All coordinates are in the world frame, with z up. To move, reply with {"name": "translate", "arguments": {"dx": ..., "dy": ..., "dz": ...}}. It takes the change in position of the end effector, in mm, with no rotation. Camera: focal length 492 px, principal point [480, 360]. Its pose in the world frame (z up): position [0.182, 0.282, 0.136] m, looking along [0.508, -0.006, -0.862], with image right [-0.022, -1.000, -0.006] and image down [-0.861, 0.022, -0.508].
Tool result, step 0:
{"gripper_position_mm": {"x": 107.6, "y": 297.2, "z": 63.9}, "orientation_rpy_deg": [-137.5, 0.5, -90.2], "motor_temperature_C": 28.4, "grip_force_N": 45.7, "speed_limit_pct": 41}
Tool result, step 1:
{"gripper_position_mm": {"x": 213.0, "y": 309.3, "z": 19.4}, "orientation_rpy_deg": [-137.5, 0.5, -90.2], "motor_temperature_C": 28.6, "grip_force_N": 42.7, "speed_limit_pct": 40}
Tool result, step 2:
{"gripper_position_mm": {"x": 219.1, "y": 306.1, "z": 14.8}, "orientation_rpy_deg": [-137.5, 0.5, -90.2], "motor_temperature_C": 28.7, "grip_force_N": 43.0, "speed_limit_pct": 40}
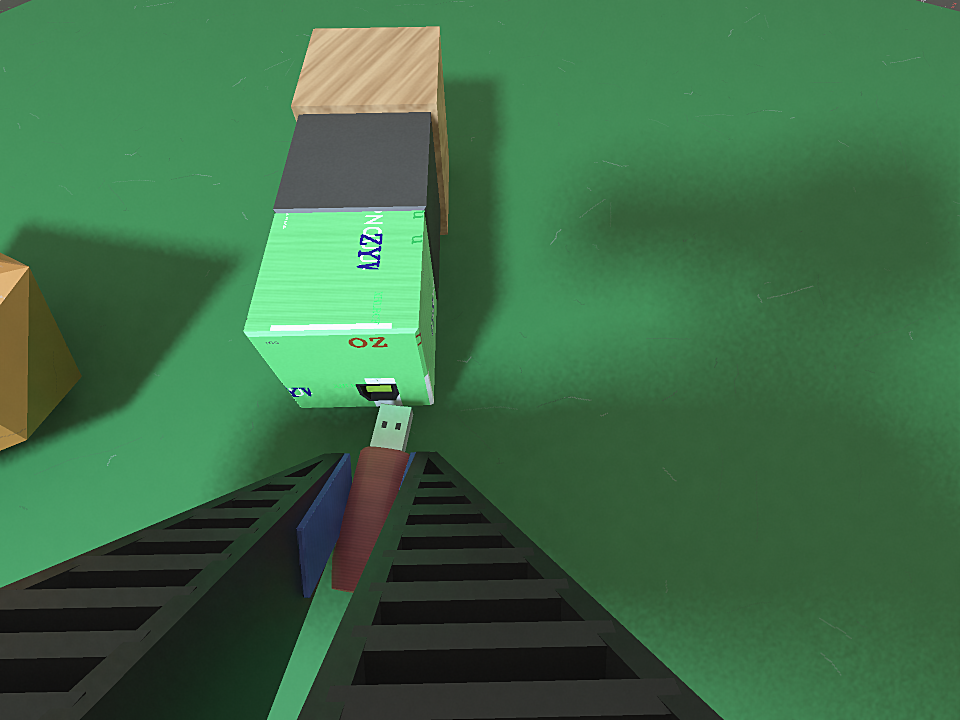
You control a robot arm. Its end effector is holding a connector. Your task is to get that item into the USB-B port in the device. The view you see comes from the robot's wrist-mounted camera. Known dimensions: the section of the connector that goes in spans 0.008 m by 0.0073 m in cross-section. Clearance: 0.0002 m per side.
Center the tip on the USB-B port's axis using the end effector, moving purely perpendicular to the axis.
{"name": "translate", "arguments": {"dx": 0.0, "dy": 4.8, "dz": 3.4}}
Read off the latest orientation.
[-137.5, 0.5, -90.2]
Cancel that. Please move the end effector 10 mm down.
{"name": "translate", "arguments": {"dx": 0.0, "dy": 0.0, "dz": -10.0}}
